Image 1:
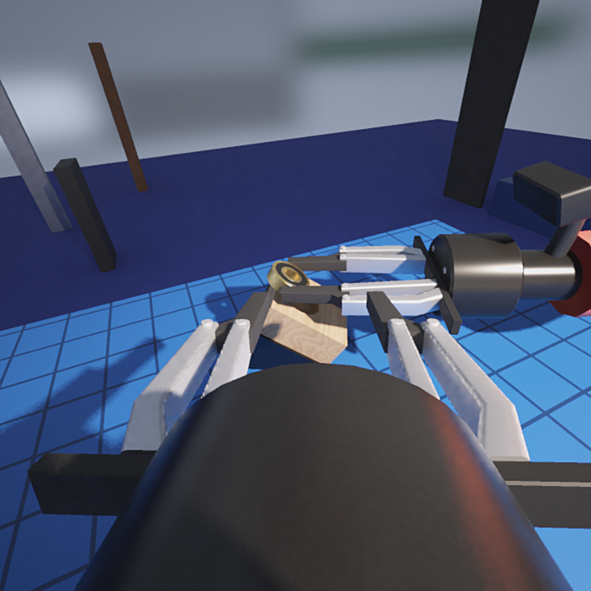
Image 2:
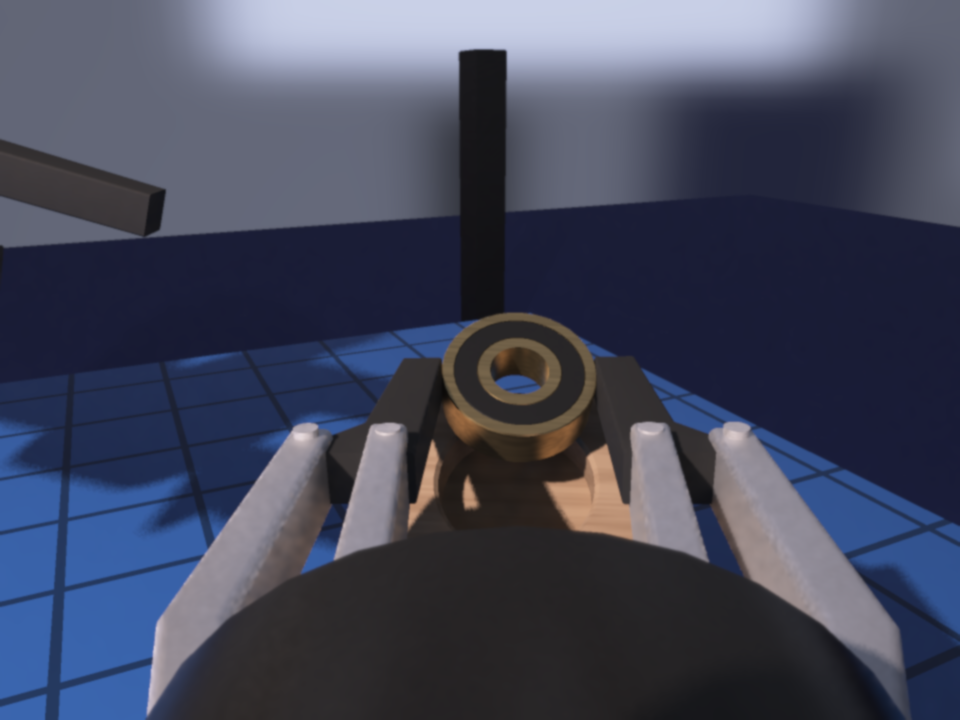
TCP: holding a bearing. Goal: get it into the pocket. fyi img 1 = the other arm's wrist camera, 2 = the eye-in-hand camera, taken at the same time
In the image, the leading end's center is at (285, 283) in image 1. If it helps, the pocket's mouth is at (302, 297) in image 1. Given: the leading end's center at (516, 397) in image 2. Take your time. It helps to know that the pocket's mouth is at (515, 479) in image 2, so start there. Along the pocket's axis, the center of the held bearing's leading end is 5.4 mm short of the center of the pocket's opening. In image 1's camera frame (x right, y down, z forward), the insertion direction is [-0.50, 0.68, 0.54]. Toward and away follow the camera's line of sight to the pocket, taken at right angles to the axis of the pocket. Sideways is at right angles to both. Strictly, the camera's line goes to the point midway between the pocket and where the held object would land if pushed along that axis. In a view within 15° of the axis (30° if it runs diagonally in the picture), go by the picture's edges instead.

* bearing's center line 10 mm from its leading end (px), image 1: (291, 275)
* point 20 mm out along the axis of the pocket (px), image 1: (313, 282)
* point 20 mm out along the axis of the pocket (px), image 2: (515, 433)
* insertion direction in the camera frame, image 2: [0.04, 0.62, 0.78]
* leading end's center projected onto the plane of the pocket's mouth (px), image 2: (516, 410)
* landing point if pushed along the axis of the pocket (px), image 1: (282, 288)
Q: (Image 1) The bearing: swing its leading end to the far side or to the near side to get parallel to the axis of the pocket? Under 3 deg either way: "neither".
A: far side
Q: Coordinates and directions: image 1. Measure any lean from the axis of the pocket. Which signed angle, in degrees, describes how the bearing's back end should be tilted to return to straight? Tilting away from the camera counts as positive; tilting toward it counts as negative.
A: -4°
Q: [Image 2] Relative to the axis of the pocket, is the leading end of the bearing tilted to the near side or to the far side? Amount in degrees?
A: 0 deg
